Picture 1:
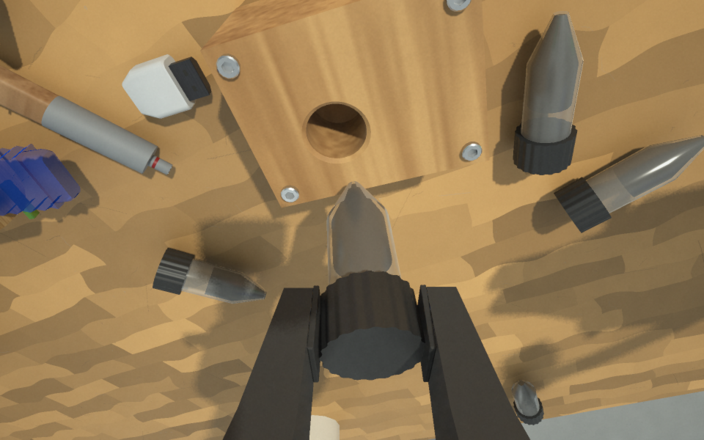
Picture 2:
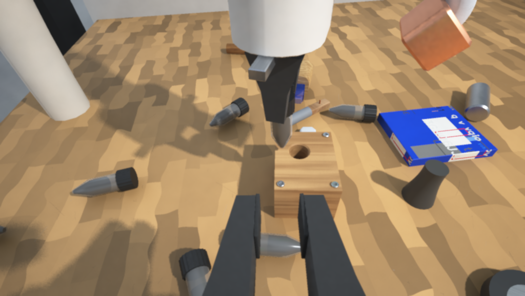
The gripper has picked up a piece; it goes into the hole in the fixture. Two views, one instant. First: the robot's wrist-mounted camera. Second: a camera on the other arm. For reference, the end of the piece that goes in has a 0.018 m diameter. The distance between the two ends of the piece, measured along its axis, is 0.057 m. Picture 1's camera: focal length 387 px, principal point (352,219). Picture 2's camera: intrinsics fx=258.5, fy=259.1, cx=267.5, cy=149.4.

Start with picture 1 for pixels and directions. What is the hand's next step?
Swing the piece's rear end 3.1° to the left, pivoting on its tip. Shift the piece 5.5 mm to the left and 15.1 mm toward the viewer. Then slide it straight in.
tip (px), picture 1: (353,186)
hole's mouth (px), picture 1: (336,134)
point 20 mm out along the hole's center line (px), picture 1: (335,171)
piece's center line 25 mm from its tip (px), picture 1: (360,243)
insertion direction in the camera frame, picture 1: [-0.01, -0.66, 0.75]
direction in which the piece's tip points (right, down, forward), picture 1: [-0.07, -0.68, 0.73]
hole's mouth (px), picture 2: (299,150)
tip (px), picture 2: (282,146)
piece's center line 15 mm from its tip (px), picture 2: (281,135)
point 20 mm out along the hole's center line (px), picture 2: (300,135)
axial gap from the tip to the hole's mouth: 6.3 mm
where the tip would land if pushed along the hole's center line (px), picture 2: (281,151)
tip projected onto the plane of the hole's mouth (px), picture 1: (353,175)

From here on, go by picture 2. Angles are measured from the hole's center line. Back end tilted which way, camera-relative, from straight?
Toward the camera.
